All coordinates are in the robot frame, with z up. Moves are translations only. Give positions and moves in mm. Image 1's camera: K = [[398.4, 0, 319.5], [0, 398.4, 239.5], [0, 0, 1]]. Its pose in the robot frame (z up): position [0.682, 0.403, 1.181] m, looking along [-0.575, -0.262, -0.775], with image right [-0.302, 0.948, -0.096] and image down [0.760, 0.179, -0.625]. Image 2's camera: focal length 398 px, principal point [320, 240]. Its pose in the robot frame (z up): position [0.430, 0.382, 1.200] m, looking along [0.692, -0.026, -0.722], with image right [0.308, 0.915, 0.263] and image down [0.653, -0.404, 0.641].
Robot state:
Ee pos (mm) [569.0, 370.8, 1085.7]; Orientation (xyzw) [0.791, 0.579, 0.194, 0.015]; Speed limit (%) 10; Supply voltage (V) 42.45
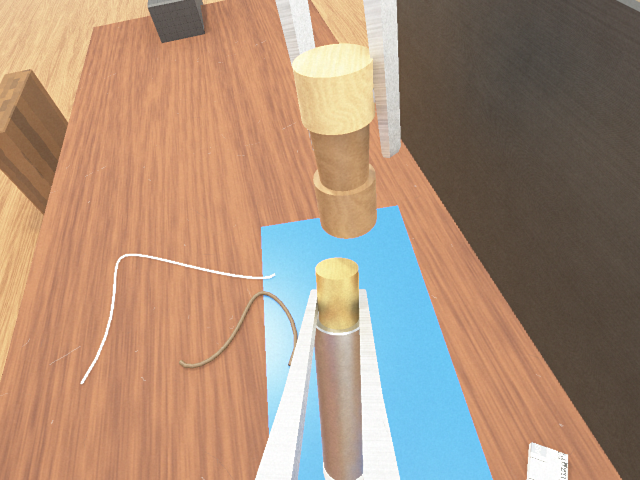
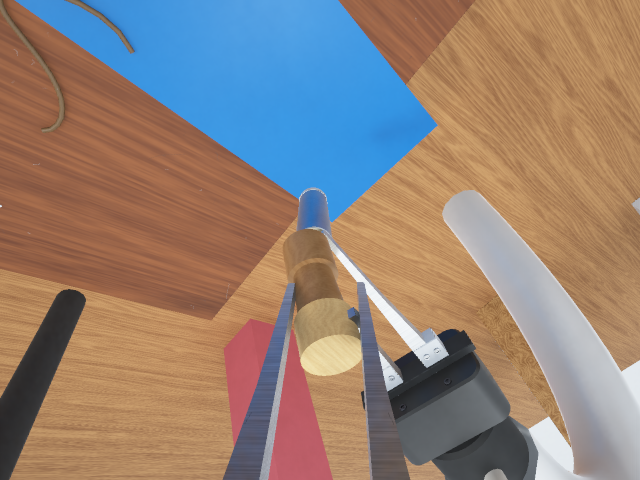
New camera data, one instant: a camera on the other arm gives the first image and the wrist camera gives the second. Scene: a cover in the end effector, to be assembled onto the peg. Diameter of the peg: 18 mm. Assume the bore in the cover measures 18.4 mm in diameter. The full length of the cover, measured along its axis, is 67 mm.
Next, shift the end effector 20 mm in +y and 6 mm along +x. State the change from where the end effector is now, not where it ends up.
[6.0, 20.0, 0.0]
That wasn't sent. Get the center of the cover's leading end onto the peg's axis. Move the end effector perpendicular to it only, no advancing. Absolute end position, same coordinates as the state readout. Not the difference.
[582.8, 369.5, 1091.8]
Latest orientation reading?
[0.791, 0.579, 0.194, 0.015]
